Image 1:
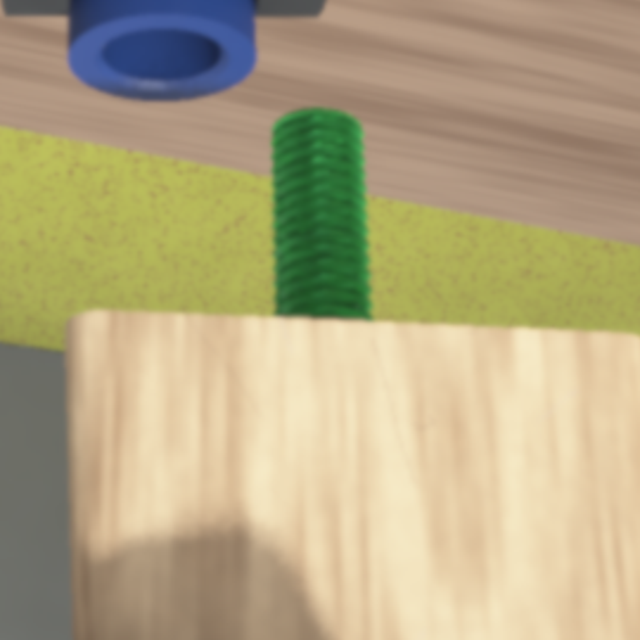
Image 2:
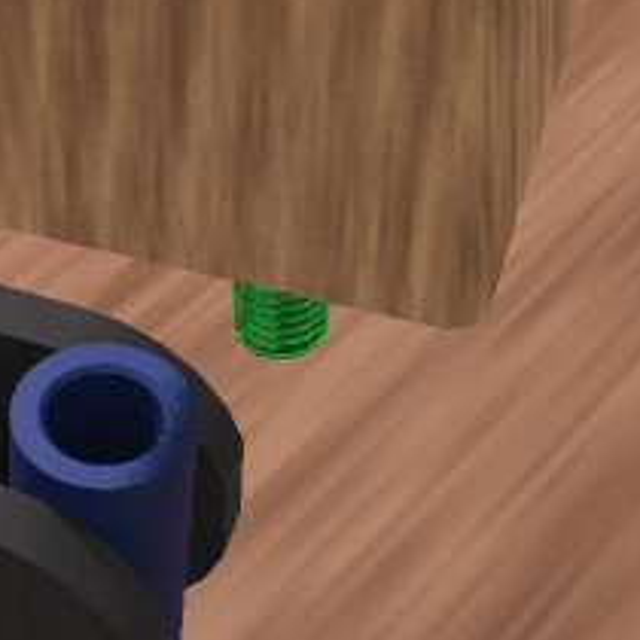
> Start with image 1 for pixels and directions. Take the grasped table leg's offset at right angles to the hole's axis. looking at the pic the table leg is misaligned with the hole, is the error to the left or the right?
to the right
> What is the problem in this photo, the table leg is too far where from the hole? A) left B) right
B
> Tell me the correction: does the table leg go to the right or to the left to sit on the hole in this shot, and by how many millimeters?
To the left, 9.3 millimeters
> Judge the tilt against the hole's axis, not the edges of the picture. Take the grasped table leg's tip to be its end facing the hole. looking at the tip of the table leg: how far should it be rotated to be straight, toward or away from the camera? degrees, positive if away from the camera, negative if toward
-4°
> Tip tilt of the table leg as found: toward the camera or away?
As found, the tip is tilted 4° away from the camera.
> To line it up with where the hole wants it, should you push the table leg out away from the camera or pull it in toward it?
Pull in
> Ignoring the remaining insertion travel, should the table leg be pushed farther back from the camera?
No.
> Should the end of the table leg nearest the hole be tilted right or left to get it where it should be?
left
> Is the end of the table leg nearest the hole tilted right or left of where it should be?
right
